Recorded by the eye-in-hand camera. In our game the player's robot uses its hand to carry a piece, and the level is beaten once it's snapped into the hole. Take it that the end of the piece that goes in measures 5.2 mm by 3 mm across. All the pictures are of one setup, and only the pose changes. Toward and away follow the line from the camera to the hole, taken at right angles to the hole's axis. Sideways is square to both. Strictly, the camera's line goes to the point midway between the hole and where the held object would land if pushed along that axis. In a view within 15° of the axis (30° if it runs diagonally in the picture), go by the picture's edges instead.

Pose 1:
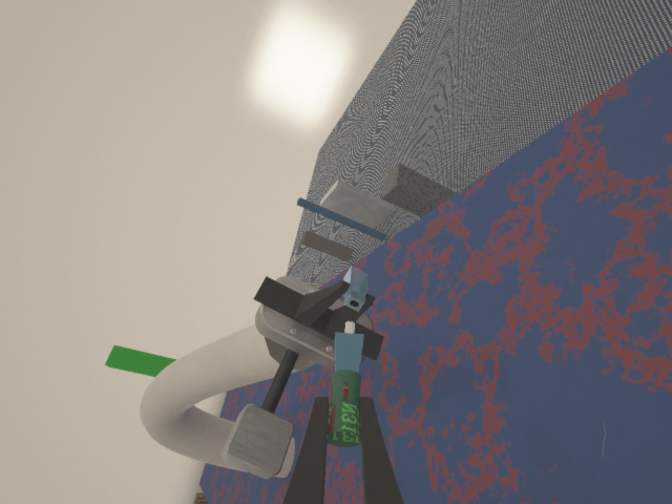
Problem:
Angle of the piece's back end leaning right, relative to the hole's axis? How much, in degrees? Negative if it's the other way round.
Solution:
0

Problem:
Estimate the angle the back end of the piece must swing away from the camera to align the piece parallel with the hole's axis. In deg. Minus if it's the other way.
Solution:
0

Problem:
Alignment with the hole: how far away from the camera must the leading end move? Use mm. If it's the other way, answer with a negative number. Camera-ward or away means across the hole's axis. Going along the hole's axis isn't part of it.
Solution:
1.3

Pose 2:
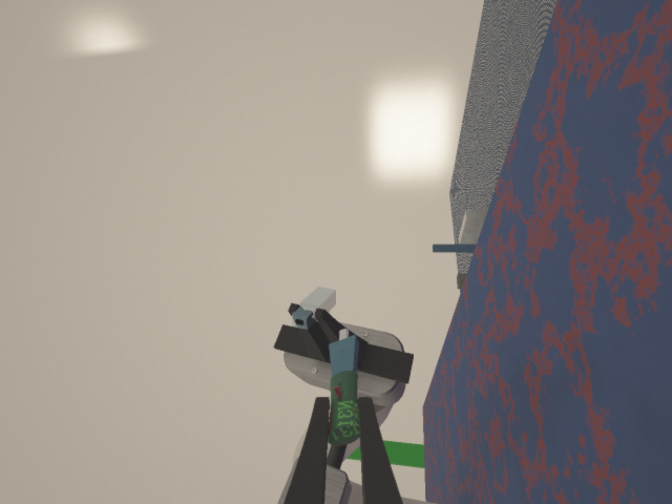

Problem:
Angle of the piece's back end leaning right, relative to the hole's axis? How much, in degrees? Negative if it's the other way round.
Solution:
16

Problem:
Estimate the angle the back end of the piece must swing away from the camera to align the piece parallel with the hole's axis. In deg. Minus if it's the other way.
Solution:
15

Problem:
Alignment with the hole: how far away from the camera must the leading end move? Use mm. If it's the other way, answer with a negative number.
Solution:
20.1

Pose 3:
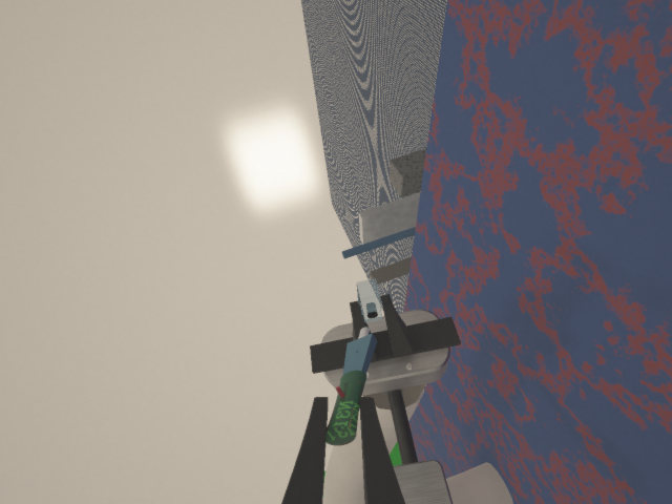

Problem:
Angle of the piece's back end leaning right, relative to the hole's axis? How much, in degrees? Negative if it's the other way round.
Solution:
-11

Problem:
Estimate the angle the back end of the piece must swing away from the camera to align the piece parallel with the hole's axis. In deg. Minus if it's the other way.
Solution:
0

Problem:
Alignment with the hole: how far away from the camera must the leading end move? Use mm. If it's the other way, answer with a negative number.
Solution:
-5.0

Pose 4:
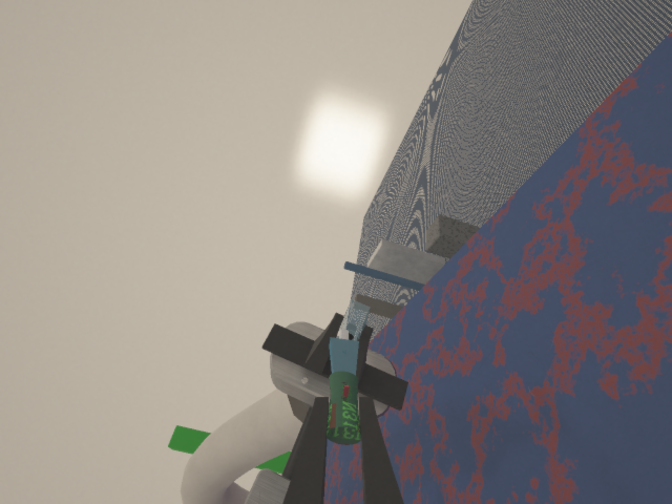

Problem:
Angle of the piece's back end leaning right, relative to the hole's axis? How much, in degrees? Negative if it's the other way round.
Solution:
11

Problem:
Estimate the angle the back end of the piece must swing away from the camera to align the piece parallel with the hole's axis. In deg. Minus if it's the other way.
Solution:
-1

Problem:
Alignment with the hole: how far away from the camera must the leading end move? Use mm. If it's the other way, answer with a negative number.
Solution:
2.8

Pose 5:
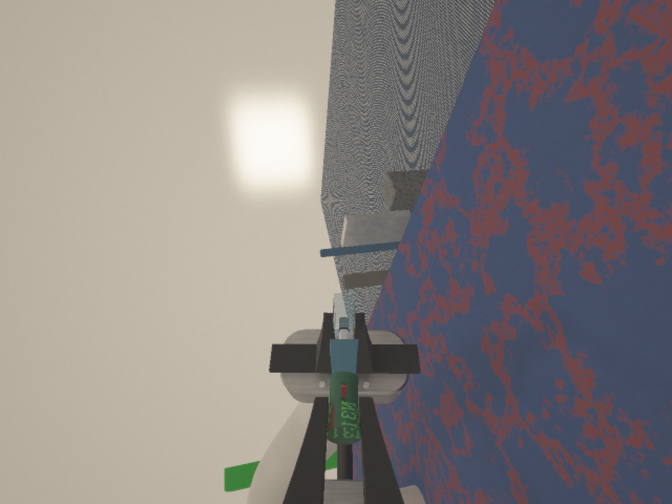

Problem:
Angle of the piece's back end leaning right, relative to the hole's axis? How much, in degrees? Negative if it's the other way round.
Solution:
0

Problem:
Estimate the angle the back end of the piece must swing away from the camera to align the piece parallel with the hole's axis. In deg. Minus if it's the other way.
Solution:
0

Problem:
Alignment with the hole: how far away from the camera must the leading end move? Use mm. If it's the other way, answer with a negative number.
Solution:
0.0

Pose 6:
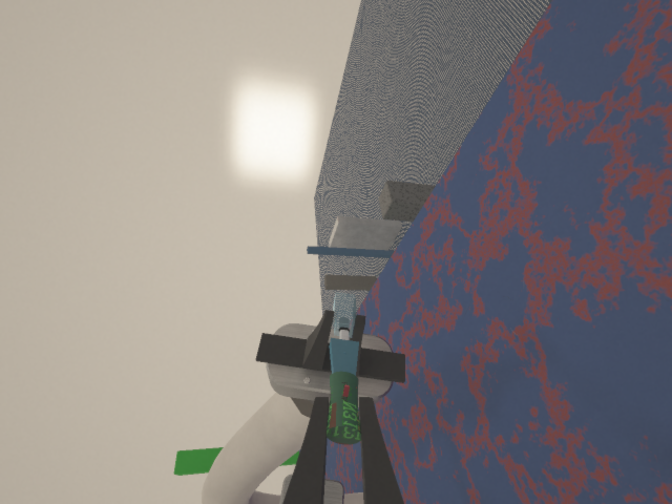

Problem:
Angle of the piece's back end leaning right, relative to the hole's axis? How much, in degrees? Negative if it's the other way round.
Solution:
0

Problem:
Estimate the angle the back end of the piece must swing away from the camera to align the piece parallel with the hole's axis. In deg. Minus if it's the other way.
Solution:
0

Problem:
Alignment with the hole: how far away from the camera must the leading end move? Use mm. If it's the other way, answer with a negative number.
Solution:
-0.1

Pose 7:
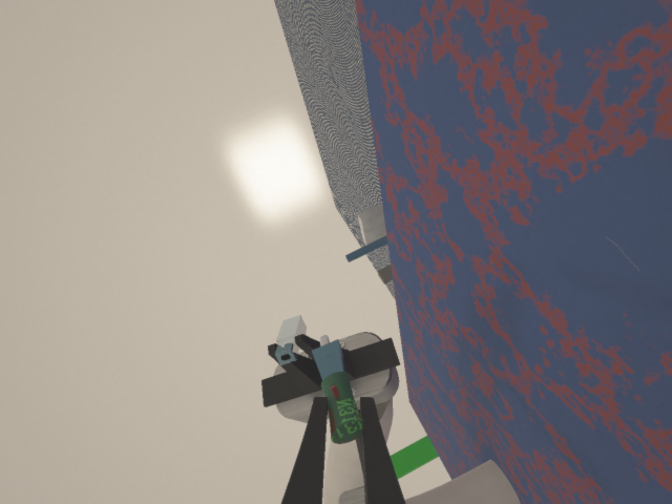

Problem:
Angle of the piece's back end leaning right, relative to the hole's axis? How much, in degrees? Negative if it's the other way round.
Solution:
9

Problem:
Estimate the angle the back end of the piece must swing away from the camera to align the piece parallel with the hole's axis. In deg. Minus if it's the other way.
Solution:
6

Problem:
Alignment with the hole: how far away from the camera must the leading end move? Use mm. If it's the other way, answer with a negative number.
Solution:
21.9

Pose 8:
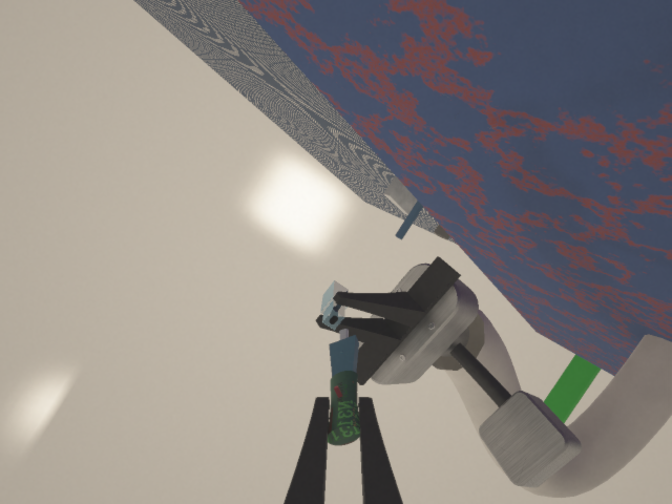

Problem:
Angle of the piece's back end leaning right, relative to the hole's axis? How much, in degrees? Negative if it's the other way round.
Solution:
0

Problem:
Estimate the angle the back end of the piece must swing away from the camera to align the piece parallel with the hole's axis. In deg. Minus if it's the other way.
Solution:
0

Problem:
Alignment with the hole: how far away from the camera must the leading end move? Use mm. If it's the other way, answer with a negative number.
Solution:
-4.2
